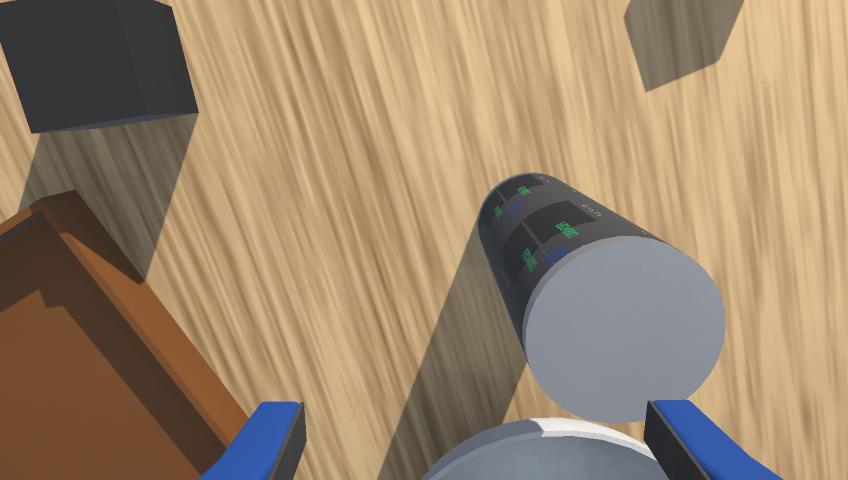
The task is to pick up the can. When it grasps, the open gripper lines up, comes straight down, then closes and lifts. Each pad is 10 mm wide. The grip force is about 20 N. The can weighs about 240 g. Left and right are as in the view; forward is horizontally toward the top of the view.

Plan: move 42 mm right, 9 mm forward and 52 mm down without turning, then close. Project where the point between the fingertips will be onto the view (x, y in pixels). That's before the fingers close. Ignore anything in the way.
(596, 295)

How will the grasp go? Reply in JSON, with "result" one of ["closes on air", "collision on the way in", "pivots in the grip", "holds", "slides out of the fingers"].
{"result": "holds"}

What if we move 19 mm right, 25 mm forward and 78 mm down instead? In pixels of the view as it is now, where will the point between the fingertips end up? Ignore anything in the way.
(511, 225)

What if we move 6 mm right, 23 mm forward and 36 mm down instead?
(487, 267)
